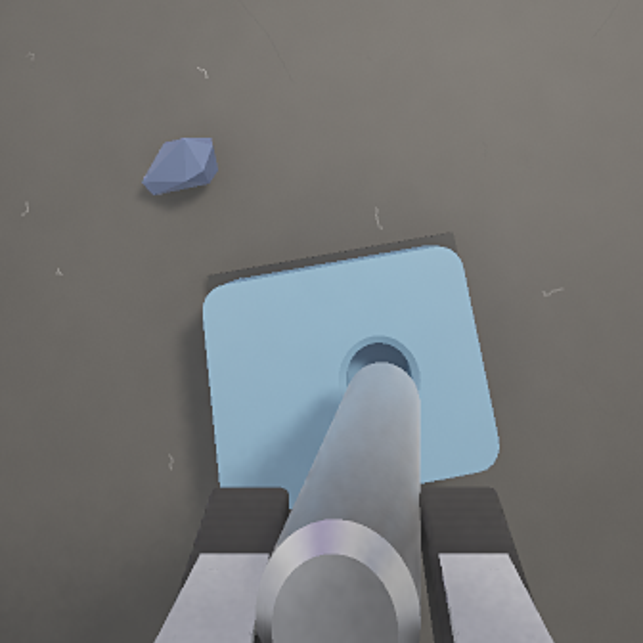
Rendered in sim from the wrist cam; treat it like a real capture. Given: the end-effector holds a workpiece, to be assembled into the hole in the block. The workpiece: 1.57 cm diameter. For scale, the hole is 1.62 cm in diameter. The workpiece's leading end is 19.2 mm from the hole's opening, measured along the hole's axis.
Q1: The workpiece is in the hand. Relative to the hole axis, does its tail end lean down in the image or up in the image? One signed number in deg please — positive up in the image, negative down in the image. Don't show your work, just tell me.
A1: -0.3

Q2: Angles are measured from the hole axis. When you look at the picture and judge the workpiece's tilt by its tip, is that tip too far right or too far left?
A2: The tip is too far right.

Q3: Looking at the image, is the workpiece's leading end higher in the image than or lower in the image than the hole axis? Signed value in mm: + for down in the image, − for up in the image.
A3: 0

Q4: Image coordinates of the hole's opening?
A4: (379,380)

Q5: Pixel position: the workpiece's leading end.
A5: (383,400)

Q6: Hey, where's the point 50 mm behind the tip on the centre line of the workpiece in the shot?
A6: (362,498)

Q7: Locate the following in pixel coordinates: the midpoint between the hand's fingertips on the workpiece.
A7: (354,512)

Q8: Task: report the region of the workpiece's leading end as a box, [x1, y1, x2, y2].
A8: [355, 370, 410, 431]

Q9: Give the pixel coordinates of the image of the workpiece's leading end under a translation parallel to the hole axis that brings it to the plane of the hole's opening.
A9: (379,380)

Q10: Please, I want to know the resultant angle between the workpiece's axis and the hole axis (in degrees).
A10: 5.8°
